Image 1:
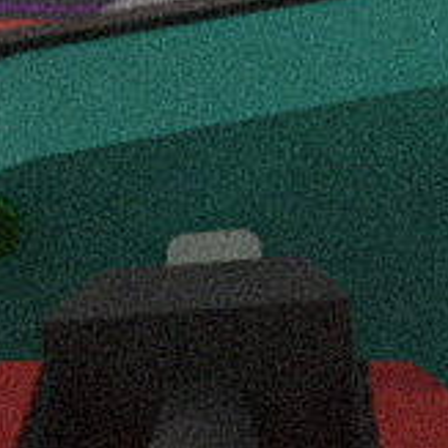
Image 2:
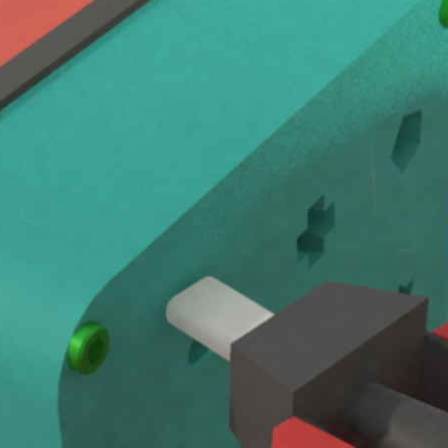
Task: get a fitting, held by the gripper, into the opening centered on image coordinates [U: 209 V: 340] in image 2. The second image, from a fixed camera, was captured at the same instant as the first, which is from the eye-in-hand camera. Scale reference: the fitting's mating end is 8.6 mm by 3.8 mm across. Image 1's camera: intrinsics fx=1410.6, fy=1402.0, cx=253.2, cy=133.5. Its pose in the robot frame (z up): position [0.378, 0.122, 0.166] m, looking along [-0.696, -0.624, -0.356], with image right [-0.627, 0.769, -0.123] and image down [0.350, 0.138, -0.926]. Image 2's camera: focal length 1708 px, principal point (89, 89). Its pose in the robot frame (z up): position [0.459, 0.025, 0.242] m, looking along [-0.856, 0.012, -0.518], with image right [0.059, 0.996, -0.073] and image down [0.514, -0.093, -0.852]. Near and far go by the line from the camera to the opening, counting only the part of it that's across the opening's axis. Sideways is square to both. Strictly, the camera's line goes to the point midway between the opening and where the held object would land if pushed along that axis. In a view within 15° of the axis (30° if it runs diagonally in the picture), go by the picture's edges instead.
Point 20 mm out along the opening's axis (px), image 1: (326, 440)
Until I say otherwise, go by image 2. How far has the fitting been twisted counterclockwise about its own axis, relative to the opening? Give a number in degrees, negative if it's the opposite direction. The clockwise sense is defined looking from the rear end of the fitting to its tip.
-2
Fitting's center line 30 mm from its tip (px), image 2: (378, 416)
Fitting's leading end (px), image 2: (189, 298)
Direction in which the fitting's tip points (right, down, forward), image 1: [0.00, -0.39, 0.92]
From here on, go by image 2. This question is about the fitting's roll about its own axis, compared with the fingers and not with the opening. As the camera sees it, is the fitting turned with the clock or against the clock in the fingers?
against
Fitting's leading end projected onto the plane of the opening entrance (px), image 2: (183, 296)
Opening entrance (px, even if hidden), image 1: (278, 332)
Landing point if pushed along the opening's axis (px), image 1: (212, 245)
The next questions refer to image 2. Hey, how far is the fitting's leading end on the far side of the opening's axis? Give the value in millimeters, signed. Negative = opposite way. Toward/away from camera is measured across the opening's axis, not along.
-11.2
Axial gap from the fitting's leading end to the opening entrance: 0.9 mm
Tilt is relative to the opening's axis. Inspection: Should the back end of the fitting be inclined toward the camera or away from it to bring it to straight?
The back end should be inclined 7° away from the camera.
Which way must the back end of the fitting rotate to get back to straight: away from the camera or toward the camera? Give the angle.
Away from the camera, 7°
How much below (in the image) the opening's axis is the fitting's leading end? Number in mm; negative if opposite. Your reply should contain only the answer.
-3.9
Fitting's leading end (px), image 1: (214, 249)
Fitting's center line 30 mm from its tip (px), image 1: (204, 433)
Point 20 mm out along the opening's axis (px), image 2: (345, 394)
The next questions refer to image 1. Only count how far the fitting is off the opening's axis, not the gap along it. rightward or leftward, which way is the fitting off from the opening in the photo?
leftward
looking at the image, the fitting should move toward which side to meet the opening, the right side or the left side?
the right side
